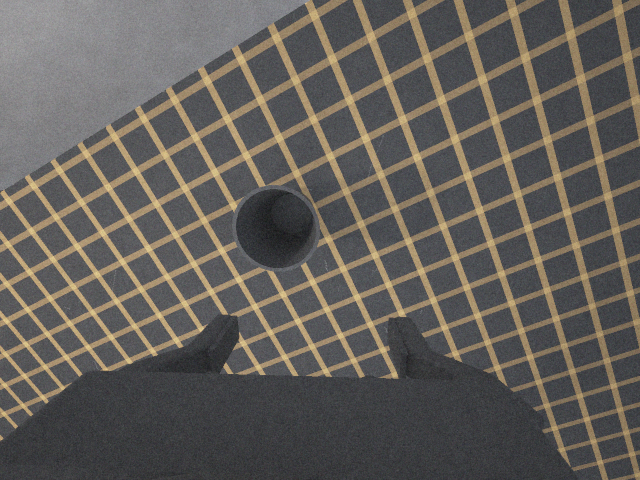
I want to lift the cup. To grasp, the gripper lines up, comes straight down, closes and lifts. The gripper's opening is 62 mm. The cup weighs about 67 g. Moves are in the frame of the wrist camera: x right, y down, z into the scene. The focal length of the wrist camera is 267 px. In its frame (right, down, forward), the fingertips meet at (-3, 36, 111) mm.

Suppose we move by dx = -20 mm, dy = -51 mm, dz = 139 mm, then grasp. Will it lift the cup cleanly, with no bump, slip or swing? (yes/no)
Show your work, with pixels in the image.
Open fingertips: (262, 224) and (327, 223)
Their height above the table: 78 mm
Way in: clear.
The fingers overlap it by 14 mm from their tips.
Width at the pads: 5 mm
Once gripped, the pads press on it head-on.
Weight: about 67 g
Center of mass: (285, 220), 37 mm horizontally from the middle of where it's gripped
The pads can hold that.
Answer: yes

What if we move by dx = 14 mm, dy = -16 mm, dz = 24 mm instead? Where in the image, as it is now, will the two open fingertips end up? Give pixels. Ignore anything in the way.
(281, 279) and (404, 280)

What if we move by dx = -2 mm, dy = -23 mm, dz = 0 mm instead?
(234, 272) and (383, 272)

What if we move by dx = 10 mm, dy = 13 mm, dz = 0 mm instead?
(263, 357) and (413, 361)

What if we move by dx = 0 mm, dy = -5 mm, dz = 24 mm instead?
(252, 301) and (375, 303)
